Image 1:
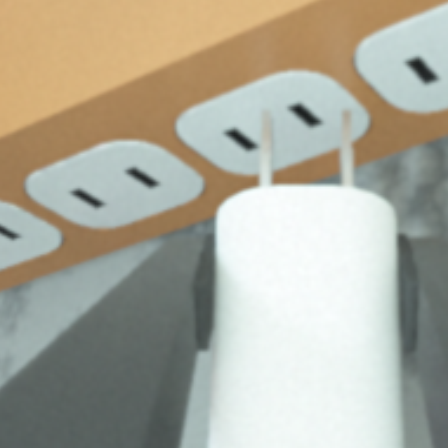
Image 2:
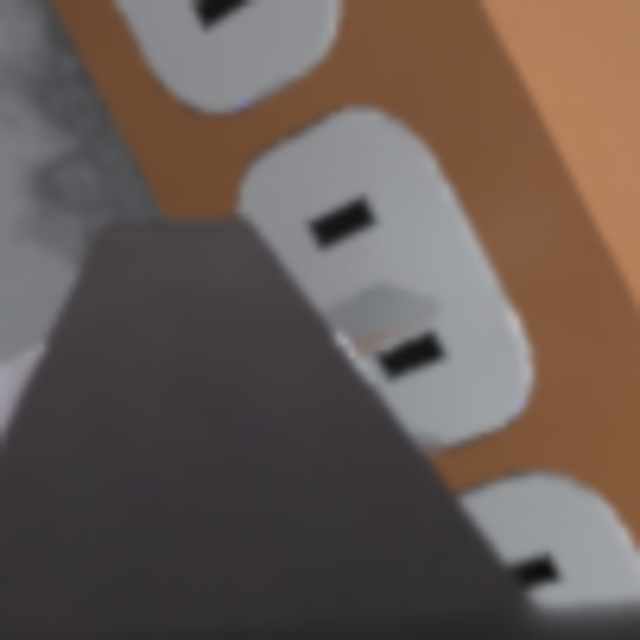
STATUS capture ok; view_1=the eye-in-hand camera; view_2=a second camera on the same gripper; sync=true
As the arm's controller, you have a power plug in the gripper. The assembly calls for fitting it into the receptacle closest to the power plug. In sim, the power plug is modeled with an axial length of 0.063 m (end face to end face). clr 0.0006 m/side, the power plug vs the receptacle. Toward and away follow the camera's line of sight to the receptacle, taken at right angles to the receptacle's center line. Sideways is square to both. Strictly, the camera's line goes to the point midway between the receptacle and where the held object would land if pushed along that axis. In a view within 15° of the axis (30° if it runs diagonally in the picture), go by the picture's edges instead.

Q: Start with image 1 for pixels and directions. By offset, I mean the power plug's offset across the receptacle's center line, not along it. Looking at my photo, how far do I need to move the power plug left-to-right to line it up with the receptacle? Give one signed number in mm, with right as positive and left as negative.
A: -5.5 mm
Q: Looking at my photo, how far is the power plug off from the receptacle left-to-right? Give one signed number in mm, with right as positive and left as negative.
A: +5.5 mm
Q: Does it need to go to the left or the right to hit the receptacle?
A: left
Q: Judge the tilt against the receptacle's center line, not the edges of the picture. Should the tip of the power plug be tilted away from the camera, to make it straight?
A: Yes
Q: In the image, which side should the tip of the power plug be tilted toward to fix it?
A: Left
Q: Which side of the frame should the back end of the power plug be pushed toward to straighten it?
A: Right
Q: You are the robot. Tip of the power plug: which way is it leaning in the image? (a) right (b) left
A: a
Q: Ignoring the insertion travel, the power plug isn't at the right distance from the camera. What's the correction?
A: Move it farther from the camera.
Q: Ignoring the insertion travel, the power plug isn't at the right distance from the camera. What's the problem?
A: It's too close to the camera.
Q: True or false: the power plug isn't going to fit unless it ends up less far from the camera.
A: False
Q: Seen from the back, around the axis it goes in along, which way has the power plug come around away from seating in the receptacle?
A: Clockwise
